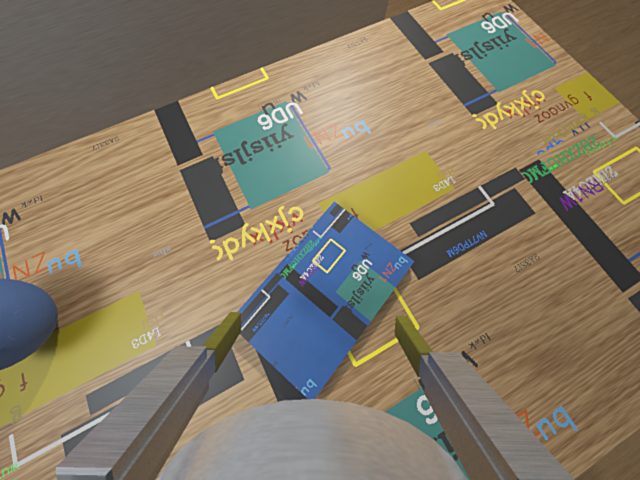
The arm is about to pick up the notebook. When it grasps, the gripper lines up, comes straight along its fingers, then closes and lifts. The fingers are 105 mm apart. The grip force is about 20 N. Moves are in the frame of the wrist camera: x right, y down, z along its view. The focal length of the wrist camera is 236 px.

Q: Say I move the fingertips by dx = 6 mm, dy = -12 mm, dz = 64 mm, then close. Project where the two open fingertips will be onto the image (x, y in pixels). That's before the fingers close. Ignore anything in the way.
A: (269, 285) and (379, 288)

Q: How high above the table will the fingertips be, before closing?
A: 7 mm

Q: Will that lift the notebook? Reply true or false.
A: false

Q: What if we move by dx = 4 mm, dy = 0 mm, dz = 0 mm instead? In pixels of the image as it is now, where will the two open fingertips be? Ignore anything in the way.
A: (246, 321) and (400, 325)

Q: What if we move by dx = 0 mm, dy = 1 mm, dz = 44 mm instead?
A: (258, 305) and (378, 308)

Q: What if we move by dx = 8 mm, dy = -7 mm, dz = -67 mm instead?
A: (204, 361) and (467, 368)

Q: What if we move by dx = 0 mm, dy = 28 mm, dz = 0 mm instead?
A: (241, 363) and (394, 366)
